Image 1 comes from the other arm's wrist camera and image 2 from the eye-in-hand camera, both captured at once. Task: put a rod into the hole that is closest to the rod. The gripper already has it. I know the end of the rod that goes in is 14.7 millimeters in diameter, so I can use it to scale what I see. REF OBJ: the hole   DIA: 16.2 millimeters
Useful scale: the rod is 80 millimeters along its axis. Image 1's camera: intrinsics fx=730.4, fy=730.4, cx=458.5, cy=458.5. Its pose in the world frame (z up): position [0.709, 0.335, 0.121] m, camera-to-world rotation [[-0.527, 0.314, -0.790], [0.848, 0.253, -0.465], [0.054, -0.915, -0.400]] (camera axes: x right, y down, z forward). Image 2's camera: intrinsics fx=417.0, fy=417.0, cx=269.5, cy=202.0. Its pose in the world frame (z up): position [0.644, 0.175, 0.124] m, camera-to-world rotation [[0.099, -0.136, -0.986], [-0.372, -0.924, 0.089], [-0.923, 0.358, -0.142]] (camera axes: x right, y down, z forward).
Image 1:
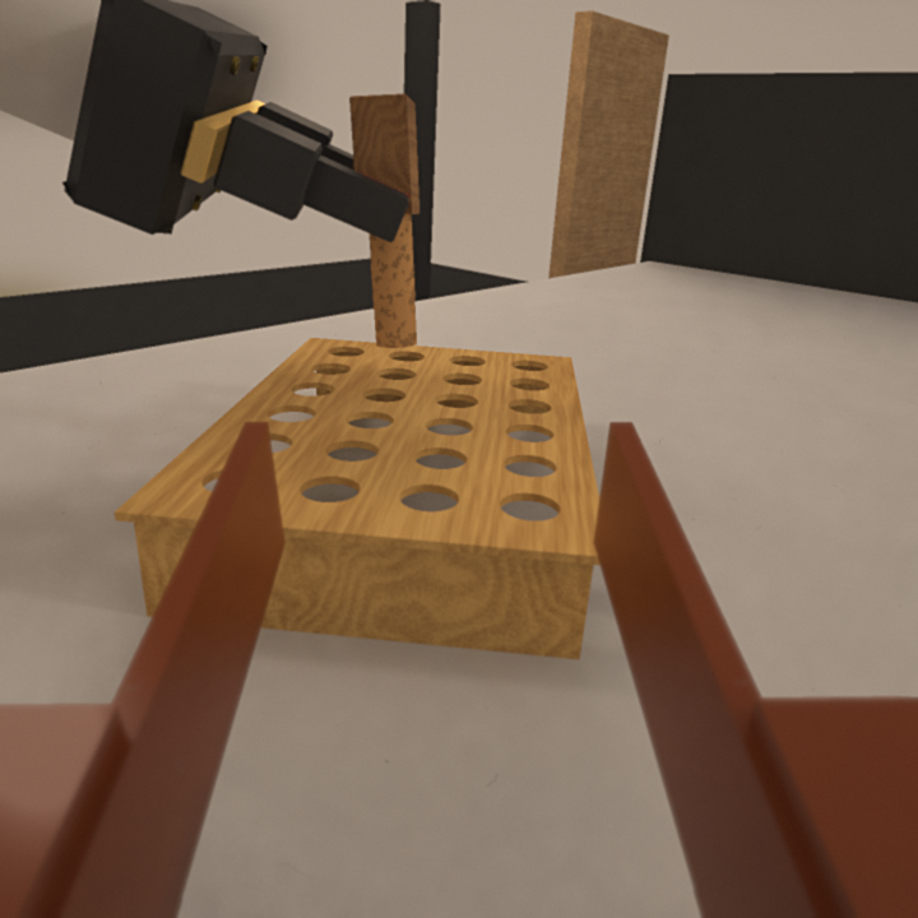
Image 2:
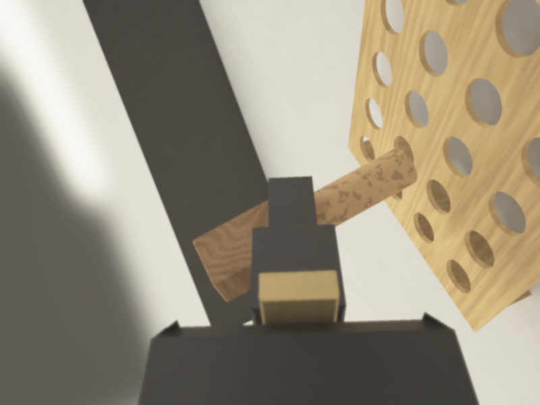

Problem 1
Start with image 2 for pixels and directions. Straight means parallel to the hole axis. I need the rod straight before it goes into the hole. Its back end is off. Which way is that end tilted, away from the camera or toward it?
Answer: Away from the camera.
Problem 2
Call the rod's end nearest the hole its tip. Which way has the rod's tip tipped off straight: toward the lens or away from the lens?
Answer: Toward the lens, by 2°.
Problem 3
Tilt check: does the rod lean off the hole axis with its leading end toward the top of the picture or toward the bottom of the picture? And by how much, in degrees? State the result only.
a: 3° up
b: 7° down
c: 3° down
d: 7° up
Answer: d
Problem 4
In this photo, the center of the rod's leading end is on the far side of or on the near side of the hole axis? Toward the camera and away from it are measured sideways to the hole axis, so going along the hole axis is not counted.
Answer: far side
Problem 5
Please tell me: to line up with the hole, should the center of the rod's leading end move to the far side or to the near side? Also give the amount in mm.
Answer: 1 mm to the near side
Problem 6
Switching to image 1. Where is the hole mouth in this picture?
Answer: (384, 394)
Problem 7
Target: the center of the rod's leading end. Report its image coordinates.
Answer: (396, 344)
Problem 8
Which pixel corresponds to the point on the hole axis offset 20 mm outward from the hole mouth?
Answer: (385, 342)
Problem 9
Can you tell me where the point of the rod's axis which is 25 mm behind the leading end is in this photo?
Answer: (392, 273)
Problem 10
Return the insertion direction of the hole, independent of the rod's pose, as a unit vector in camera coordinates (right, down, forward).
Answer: [-0.05, 0.91, 0.40]
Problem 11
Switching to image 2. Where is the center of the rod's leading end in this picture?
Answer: (404, 165)
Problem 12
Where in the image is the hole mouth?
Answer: (456, 157)
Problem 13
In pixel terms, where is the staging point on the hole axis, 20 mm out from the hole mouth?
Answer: (409, 175)
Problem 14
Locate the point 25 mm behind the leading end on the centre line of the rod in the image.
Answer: (346, 197)
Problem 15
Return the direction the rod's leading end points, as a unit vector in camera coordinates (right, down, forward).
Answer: [0.88, -0.47, 0.12]
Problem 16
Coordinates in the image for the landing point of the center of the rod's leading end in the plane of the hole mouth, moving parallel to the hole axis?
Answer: (450, 147)
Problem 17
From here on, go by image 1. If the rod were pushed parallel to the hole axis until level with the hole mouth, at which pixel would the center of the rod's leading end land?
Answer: (395, 396)
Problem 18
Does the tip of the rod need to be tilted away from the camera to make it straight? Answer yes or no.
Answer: yes
